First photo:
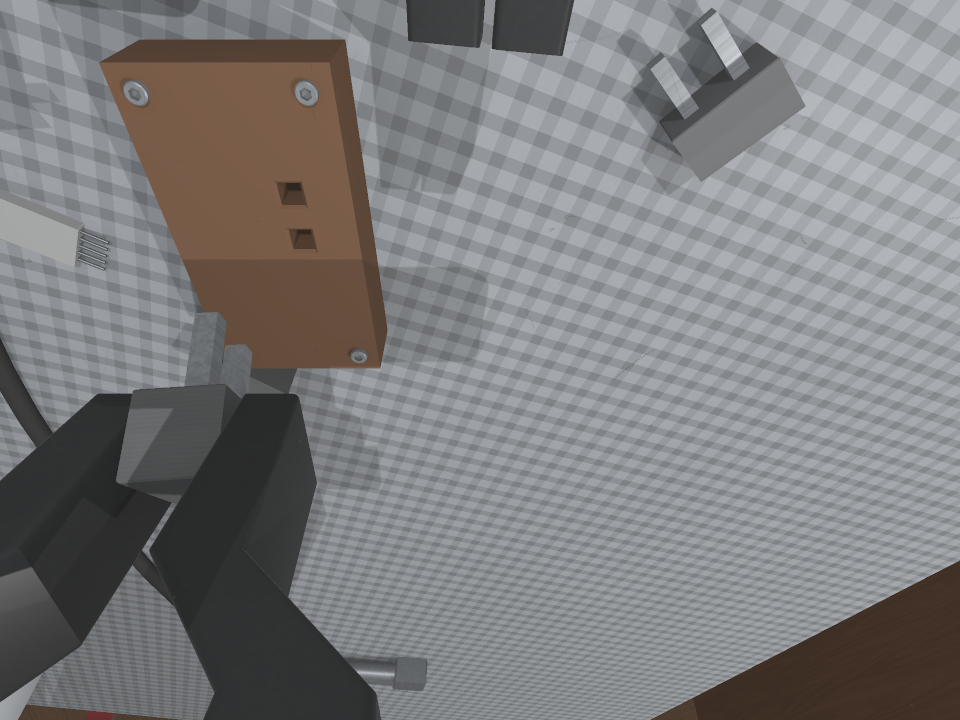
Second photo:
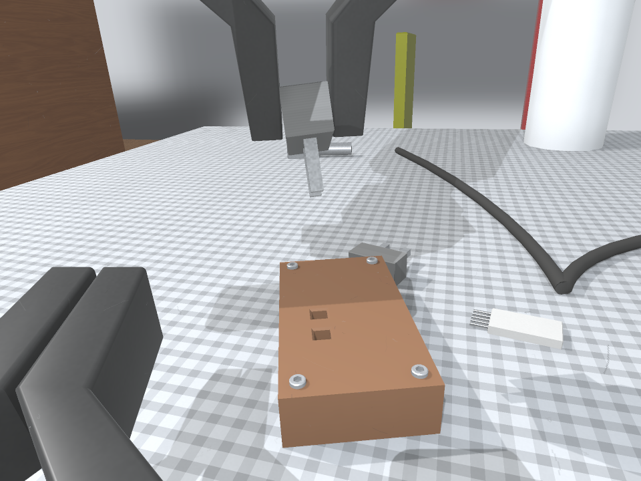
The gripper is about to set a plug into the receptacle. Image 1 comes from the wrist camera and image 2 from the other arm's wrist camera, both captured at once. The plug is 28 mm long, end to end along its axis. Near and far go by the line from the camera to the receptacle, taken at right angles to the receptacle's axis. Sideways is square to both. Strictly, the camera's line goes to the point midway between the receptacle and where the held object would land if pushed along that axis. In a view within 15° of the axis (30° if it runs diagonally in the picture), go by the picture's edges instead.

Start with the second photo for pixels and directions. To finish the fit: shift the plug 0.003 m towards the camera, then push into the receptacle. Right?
No. That move goes the wrong way. Tilt the plug's tail end 6 degrees right and 23 degrees towards the camera, pivoting on its tip. Move the plug 0.003 m away from the camera. Then push it straight in.
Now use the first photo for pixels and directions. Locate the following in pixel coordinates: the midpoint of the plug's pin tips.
[225, 334]
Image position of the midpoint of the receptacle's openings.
[295, 218]
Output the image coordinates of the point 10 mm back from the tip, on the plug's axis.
[219, 387]
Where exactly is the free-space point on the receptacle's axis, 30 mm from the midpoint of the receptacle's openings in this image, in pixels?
[259, 292]
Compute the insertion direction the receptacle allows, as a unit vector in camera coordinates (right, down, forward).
[0.00, -0.68, 0.74]
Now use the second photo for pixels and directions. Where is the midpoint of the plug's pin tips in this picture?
[316, 193]
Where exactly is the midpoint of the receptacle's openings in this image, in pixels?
[320, 323]
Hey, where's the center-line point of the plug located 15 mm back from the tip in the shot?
[309, 142]
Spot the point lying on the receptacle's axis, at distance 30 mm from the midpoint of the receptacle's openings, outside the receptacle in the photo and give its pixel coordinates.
[317, 242]
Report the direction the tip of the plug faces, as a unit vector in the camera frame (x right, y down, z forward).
[0.14, 0.99, 0.01]
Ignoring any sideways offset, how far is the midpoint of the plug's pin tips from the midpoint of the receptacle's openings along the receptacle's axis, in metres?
0.047 m
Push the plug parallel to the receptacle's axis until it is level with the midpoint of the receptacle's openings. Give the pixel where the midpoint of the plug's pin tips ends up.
[321, 328]
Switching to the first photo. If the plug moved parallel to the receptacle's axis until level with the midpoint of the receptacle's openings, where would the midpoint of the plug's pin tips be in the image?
[292, 206]
